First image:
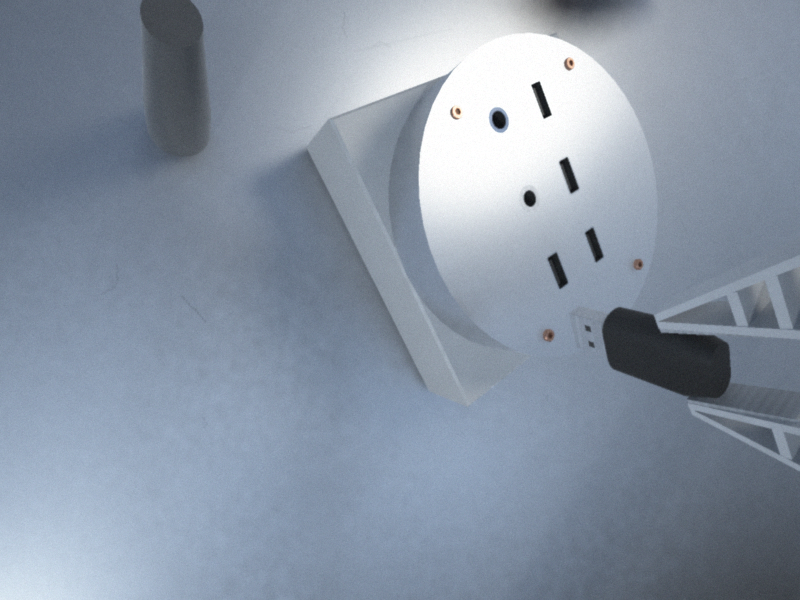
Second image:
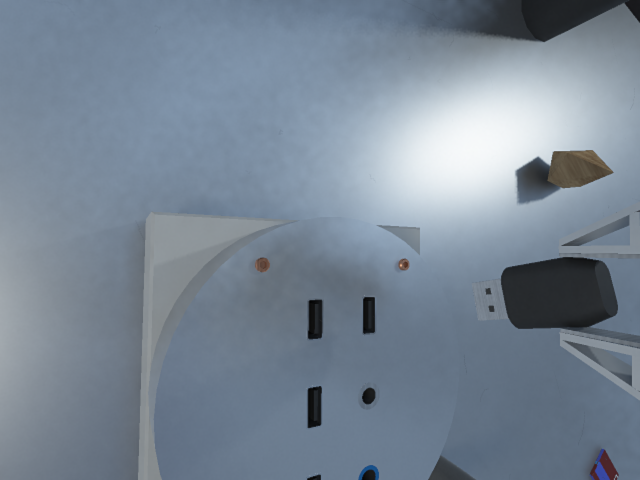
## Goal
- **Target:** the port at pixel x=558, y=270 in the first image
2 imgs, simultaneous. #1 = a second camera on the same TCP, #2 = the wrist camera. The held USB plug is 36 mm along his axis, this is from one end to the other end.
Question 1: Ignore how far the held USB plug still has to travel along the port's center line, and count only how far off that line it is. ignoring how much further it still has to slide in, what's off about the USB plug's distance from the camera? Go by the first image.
it's too close

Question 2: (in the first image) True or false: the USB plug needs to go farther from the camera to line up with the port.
True

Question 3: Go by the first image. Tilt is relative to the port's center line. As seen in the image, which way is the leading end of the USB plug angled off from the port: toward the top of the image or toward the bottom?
top

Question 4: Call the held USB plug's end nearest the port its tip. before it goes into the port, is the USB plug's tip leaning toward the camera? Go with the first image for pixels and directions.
yes

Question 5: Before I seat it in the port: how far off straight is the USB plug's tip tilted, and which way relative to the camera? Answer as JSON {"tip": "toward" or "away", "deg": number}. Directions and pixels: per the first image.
{"tip": "toward", "deg": 3}

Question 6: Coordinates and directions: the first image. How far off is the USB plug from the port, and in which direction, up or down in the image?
17.7 mm down

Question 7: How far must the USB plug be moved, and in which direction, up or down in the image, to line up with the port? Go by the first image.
17.7 mm up
